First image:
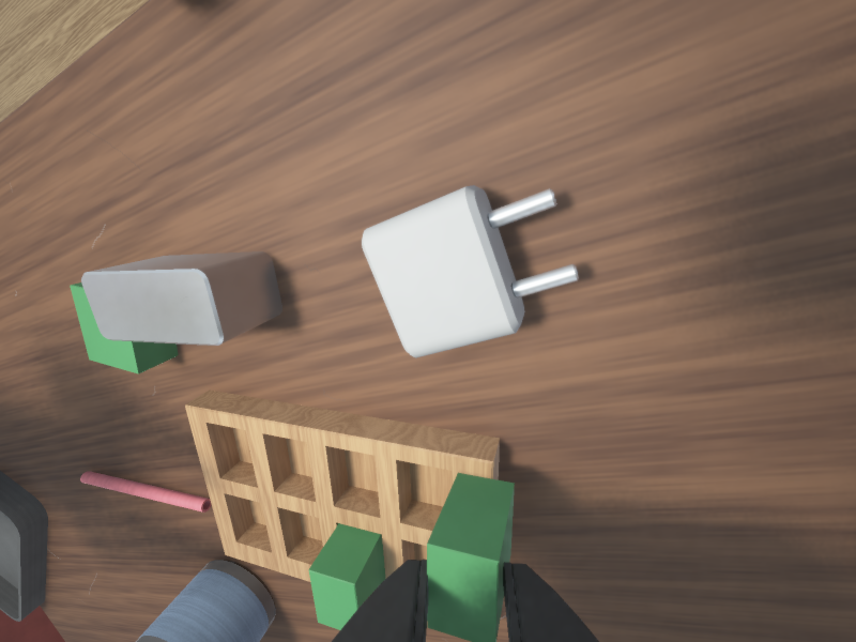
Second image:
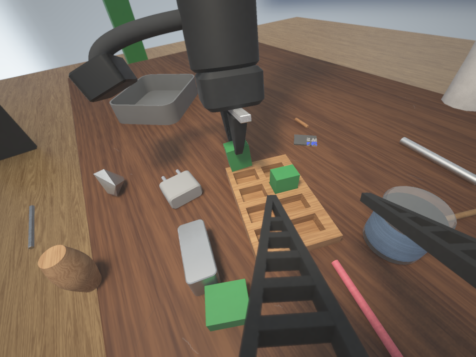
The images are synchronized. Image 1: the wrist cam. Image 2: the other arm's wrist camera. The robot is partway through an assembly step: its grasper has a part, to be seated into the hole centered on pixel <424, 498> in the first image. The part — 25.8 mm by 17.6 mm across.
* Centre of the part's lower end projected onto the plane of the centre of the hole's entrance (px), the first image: (485, 509)
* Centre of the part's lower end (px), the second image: (240, 164)
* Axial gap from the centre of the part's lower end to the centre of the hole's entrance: 1.6 mm
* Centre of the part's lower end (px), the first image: (484, 513)
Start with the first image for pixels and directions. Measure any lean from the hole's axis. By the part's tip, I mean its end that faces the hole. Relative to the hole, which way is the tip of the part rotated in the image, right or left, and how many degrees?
Right, 1.9 degrees
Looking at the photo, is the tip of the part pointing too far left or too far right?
It's pointing too far right.
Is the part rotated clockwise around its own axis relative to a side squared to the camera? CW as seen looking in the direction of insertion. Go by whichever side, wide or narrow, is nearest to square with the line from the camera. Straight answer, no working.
No
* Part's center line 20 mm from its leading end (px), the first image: (470, 561)
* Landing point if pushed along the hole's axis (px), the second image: (240, 165)
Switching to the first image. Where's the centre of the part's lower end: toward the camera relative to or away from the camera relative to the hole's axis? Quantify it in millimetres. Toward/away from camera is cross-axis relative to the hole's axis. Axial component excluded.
6.4 mm toward
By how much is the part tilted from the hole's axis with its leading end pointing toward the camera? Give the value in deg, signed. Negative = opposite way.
-6.5
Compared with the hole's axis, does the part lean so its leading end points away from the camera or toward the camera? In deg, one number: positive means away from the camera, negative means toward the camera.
+6.5
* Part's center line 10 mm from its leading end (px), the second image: (238, 158)
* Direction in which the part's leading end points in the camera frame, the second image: [0.18, 0.67, 0.72]
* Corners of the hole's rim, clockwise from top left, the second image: (232, 173), (254, 168), (259, 179), (236, 184)
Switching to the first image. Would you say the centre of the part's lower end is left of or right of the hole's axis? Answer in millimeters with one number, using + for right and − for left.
+19.7
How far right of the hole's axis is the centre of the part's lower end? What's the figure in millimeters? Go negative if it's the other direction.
+19.7
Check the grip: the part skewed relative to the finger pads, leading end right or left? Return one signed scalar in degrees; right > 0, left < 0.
+13.8
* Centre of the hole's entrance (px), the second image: (246, 176)
